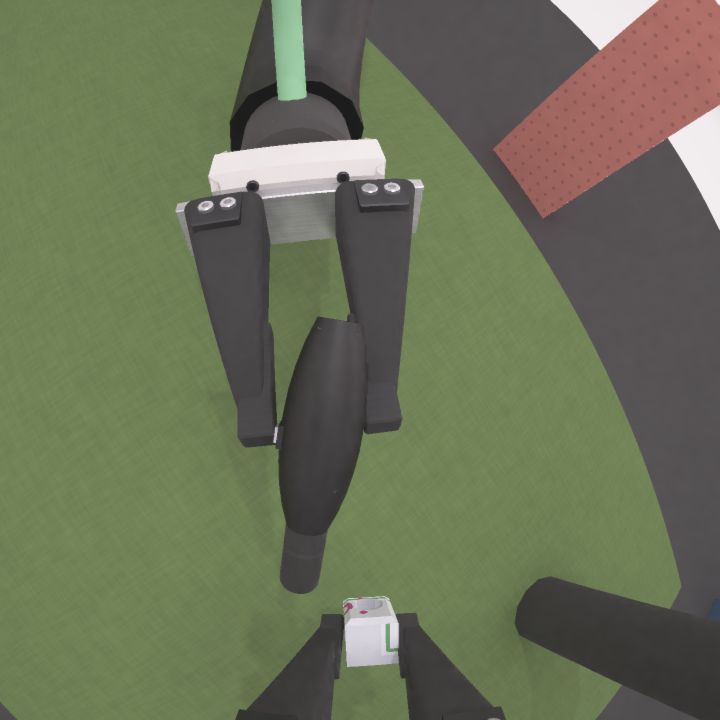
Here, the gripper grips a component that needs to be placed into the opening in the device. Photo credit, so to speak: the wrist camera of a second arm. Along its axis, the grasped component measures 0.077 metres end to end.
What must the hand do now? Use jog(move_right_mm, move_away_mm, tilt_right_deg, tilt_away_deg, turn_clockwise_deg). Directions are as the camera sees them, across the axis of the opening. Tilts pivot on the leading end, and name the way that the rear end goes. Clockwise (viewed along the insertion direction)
jog(23.8, 47.6, -11, 18, 0)
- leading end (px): (298, 583)
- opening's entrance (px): (367, 604)
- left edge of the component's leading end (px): (281, 580)
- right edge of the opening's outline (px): (383, 602)
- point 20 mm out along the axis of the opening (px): (366, 561)
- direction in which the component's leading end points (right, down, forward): [-0.17, 0.98, 0.12]
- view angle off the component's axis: 51 degrees
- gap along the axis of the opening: 28 mm
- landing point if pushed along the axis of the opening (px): (304, 661)
